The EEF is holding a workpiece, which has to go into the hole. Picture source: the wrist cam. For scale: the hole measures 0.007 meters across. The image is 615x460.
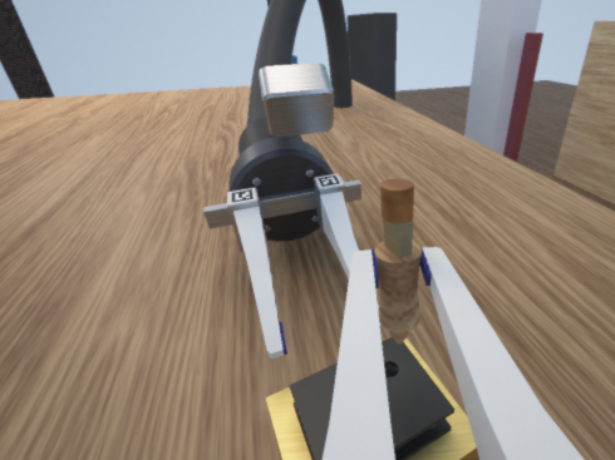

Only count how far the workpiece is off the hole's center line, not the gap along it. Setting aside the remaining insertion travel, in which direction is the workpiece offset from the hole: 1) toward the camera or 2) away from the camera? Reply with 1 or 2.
1
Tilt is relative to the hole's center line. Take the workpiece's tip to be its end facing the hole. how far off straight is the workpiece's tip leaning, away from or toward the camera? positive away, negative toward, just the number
-4°
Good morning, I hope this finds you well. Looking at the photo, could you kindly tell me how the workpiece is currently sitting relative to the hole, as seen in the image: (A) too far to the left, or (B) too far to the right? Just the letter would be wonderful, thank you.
B
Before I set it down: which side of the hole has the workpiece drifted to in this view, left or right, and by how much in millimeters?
Right, 3.3 millimeters
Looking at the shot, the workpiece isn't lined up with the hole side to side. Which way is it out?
Right
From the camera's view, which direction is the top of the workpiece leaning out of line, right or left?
Left
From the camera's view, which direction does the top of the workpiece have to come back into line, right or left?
Right
